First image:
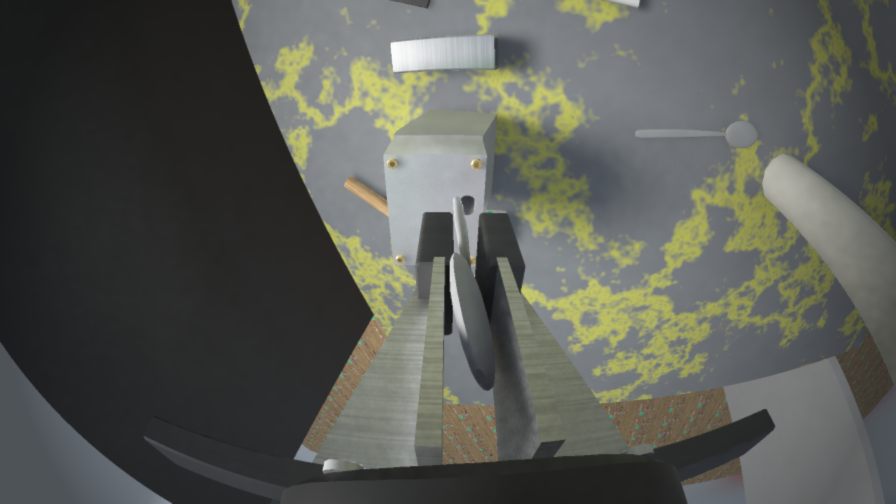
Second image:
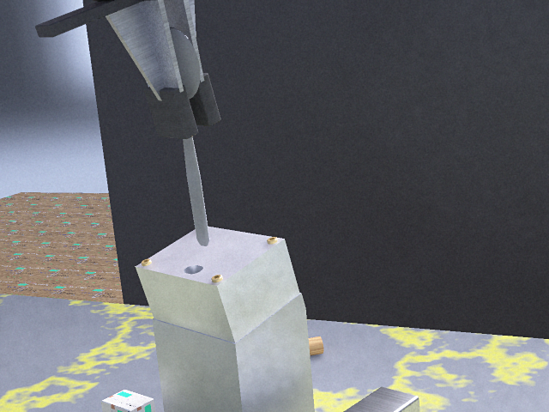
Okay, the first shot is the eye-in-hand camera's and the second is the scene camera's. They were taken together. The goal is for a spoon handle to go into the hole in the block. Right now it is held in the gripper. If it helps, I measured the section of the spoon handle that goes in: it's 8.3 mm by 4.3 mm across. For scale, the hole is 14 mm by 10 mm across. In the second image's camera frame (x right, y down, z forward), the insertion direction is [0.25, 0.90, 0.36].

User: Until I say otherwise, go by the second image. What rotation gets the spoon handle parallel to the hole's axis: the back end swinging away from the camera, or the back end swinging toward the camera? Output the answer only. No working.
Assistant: away
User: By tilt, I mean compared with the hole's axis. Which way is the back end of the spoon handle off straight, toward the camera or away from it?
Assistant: Toward the camera, by 12.6°.
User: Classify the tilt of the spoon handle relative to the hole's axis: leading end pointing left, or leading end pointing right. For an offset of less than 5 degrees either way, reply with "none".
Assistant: left
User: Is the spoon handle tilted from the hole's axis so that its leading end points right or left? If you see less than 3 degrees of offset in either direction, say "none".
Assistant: left
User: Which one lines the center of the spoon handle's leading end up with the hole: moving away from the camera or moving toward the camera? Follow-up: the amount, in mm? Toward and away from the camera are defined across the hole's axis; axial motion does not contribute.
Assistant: away, 5.1 mm
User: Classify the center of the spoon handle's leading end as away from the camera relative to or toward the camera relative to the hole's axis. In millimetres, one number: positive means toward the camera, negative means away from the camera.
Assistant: 5.1
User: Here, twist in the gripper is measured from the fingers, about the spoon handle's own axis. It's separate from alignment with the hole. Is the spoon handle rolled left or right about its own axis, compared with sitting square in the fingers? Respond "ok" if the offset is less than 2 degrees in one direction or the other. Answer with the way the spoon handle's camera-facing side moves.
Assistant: right
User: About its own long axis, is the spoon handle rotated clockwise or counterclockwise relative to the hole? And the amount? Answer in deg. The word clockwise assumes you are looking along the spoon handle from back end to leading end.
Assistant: counterclockwise, 19.8 degrees
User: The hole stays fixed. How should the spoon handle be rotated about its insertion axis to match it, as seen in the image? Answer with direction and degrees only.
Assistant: clockwise 19.8 degrees
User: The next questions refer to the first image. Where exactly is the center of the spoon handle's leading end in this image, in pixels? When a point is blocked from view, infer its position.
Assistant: (457, 201)
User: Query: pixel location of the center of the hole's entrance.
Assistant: (467, 205)
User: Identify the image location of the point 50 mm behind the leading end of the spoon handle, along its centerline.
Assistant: (461, 227)
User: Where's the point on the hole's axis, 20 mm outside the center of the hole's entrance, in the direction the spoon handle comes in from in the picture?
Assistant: (468, 221)
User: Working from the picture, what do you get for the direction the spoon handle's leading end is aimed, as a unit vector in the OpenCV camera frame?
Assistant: [0.00, -0.36, 0.93]
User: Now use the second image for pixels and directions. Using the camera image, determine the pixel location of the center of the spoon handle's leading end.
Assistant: (204, 244)
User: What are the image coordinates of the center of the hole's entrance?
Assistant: (193, 269)
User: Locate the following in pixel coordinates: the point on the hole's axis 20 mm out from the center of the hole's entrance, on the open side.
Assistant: (183, 241)
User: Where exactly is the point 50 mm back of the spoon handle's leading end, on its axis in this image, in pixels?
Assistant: (193, 174)
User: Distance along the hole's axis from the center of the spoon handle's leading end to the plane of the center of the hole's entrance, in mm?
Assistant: 15.6 mm
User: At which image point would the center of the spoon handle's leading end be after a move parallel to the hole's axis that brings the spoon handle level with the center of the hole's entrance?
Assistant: (211, 267)
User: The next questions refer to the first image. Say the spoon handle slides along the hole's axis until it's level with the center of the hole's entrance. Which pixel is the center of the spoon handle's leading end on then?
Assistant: (457, 190)
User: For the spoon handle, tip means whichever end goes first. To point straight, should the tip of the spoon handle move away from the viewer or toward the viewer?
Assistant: toward
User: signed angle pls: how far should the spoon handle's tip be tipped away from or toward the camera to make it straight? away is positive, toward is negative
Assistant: -14.4°
